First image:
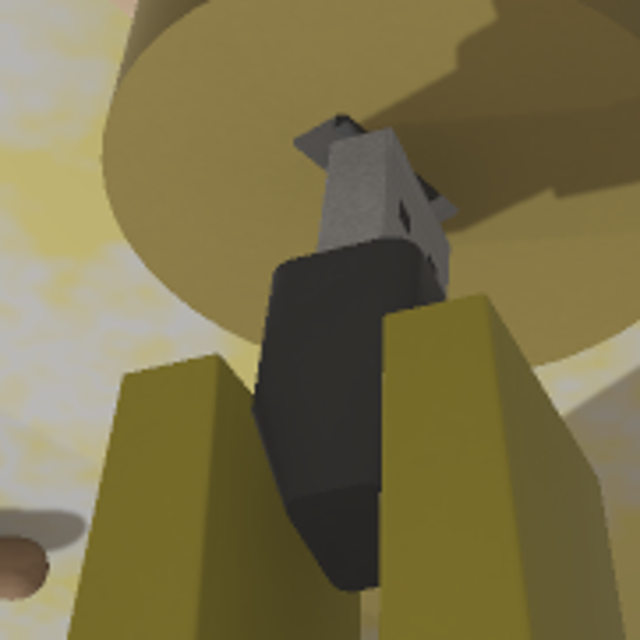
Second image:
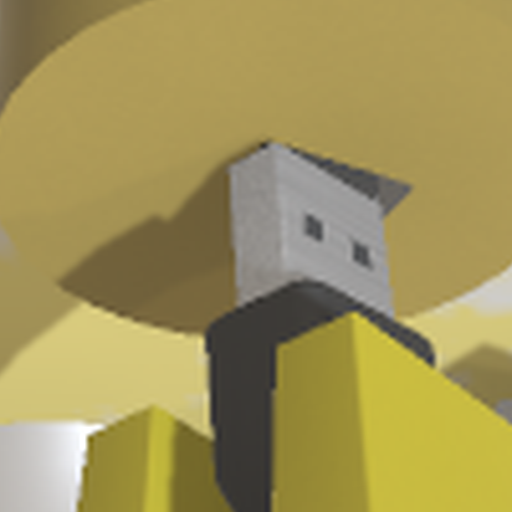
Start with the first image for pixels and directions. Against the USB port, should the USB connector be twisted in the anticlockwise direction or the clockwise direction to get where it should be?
anticlockwise

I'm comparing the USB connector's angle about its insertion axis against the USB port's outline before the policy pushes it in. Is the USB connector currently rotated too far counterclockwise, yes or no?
No.

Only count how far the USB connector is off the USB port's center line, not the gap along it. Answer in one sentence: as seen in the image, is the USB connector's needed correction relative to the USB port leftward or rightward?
Its needed correction is leftward.

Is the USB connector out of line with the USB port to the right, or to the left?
right

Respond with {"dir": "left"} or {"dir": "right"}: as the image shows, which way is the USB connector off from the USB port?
{"dir": "right"}

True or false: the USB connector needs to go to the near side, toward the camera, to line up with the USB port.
True

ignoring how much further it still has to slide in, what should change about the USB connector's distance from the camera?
make it closer

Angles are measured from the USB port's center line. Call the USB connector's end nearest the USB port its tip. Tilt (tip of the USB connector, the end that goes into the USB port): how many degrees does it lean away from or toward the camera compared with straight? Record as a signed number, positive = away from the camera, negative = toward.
4°
